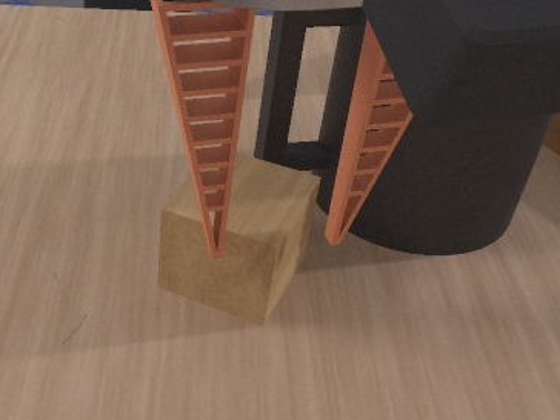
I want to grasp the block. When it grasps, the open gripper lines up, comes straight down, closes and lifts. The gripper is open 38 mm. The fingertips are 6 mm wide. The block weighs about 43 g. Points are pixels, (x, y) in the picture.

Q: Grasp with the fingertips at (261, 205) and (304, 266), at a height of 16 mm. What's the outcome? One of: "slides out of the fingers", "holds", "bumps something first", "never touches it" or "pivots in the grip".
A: bumps something first
